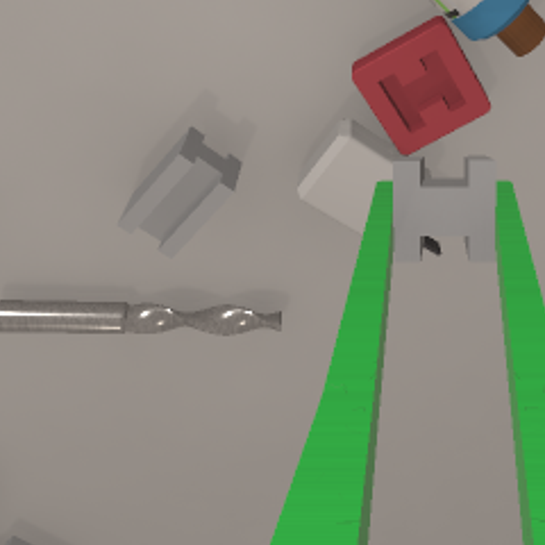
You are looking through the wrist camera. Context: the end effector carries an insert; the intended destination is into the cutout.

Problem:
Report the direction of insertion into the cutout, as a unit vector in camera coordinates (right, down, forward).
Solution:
[-0.11, -0.50, 0.86]
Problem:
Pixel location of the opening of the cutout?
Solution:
(422, 93)
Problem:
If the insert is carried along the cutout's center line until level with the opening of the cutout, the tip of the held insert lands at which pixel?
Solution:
(422, 92)
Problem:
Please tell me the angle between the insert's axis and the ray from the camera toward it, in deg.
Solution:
5
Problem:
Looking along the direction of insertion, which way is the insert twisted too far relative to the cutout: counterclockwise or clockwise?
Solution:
clockwise
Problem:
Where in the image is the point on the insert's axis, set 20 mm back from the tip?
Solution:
(444, 206)
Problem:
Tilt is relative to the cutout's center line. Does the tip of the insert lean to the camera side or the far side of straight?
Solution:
It leans to the far side, by 26°.
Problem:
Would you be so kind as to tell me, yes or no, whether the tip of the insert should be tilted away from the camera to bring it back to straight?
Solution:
No
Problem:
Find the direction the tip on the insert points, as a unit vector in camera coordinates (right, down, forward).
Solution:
[0.00, -0.08, 1.00]
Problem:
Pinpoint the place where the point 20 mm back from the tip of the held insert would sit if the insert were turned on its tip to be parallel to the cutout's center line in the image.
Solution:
(454, 246)
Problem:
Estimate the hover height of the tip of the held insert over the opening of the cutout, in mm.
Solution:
63.5
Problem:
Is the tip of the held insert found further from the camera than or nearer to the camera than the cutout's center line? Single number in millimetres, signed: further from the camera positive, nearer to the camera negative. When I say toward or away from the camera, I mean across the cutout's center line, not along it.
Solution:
-0.3
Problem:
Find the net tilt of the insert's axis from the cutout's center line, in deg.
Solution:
26
